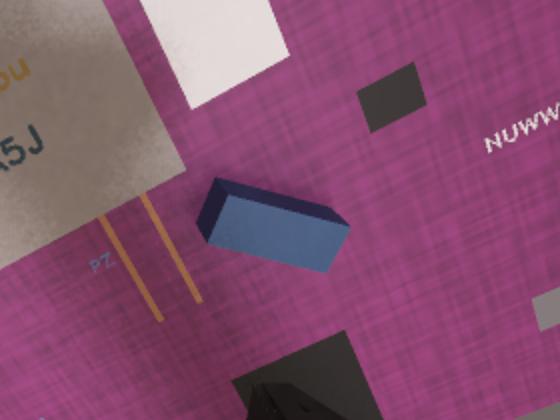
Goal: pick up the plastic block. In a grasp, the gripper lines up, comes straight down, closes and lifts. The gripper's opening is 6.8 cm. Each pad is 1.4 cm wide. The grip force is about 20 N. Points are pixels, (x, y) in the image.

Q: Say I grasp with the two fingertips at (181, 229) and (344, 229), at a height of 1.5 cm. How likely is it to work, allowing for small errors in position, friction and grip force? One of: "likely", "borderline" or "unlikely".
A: borderline
